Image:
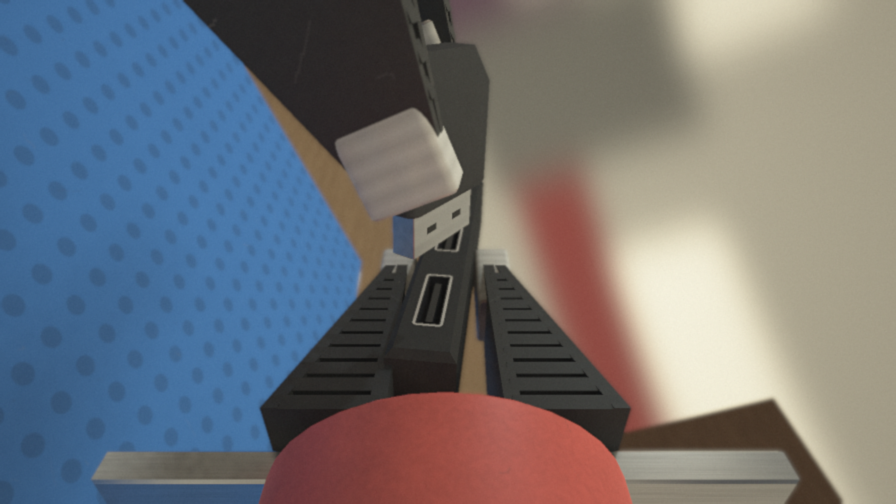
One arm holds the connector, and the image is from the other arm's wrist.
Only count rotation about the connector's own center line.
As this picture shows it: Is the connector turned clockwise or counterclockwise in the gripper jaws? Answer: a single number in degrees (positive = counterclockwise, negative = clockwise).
-26

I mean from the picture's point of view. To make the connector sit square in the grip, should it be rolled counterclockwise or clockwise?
counterclockwise
